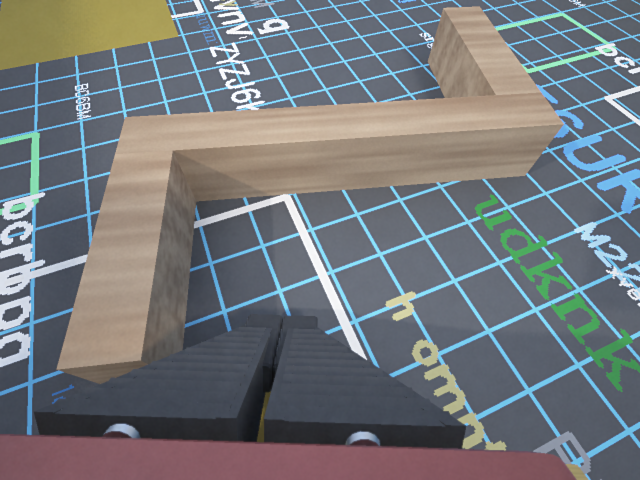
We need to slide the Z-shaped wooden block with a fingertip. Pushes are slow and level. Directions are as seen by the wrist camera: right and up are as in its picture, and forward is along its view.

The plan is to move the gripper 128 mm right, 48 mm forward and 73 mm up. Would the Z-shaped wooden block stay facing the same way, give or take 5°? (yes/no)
yes

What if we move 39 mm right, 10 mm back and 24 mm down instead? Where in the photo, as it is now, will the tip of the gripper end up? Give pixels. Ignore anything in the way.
(423, 426)
